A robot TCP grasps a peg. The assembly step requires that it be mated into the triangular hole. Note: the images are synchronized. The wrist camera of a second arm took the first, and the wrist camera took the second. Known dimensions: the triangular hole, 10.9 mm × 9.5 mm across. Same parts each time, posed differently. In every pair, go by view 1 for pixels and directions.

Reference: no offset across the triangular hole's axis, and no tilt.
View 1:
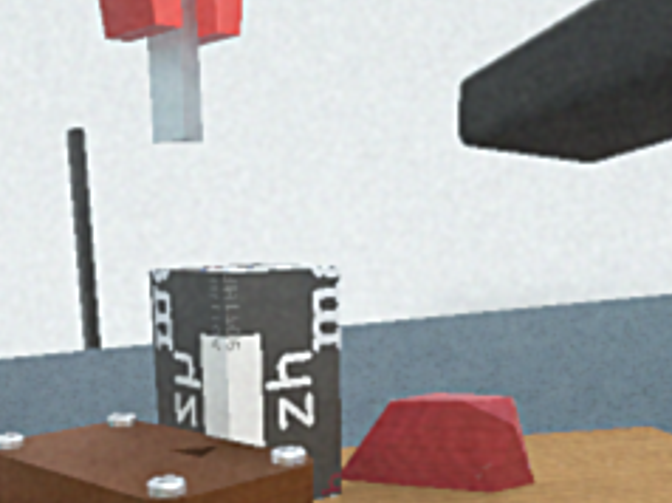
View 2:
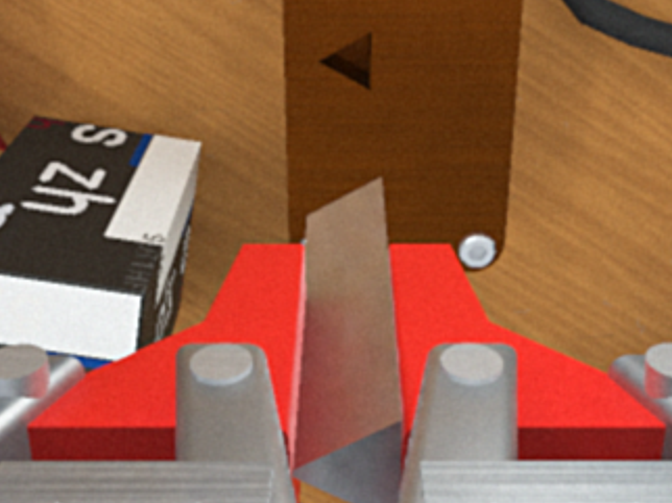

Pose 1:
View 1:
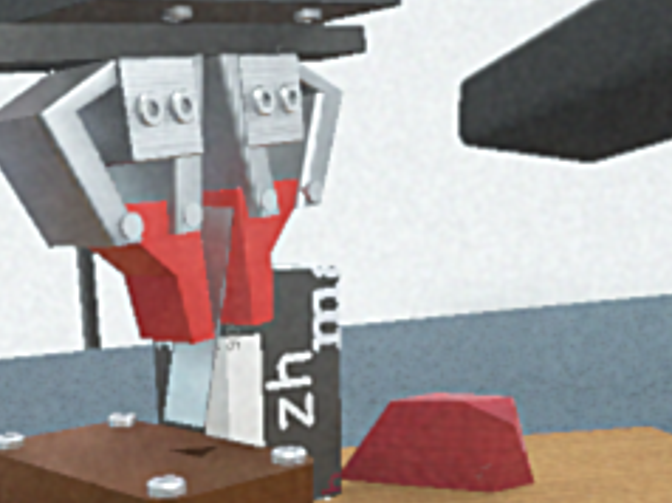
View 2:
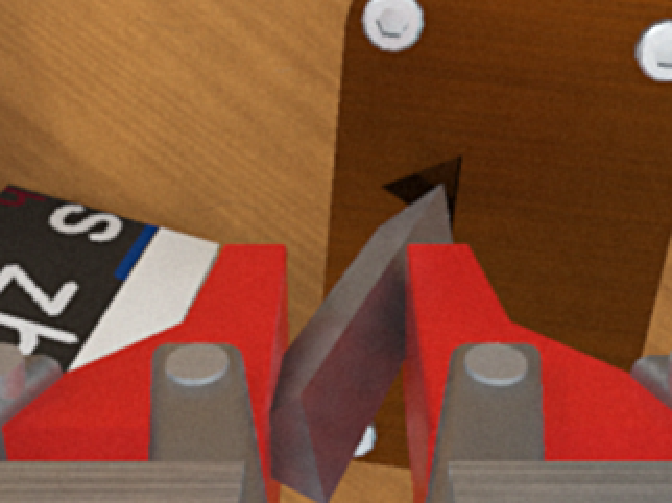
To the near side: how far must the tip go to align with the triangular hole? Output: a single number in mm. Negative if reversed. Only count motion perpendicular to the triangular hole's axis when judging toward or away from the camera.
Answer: +1.4
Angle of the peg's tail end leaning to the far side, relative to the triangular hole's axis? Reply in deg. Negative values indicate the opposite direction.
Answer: +7
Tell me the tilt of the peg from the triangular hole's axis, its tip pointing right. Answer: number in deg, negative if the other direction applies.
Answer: -11

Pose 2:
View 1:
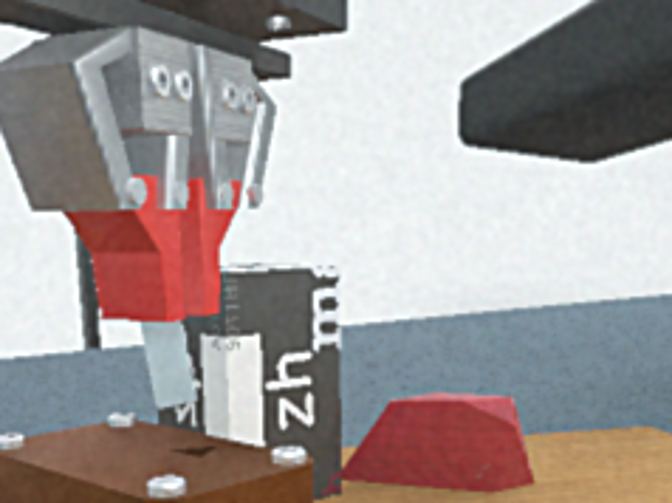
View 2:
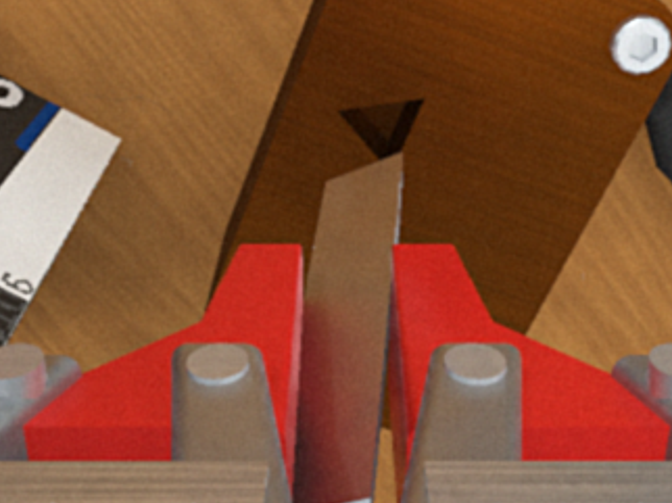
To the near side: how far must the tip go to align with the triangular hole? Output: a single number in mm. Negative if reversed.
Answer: +2.7
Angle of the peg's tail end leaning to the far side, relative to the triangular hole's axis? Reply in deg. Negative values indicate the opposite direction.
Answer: +12
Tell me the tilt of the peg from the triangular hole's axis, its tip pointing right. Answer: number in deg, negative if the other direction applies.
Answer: +8
